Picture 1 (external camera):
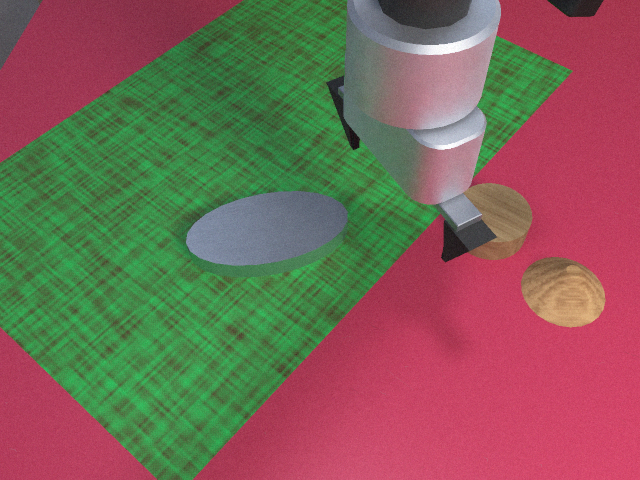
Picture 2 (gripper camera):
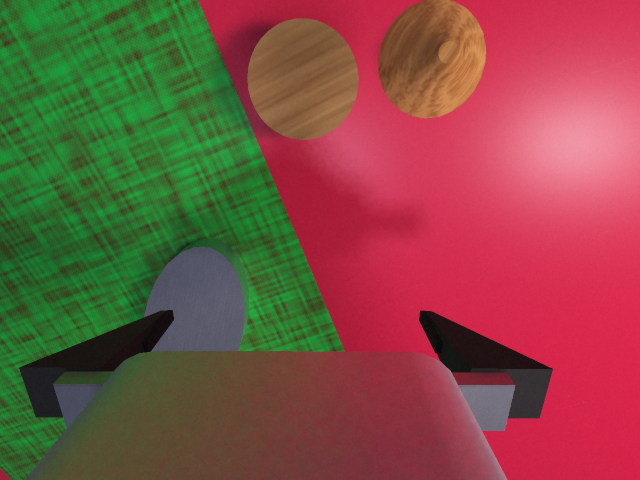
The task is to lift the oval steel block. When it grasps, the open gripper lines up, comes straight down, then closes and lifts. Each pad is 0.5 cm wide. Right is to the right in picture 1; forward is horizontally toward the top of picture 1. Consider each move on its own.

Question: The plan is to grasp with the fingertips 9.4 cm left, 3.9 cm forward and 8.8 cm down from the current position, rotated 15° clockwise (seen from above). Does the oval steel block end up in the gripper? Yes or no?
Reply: Yes

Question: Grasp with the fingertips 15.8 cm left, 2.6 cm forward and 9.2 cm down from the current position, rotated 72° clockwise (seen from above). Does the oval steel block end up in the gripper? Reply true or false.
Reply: false

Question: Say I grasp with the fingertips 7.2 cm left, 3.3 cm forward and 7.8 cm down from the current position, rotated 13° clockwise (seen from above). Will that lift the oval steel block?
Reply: No.
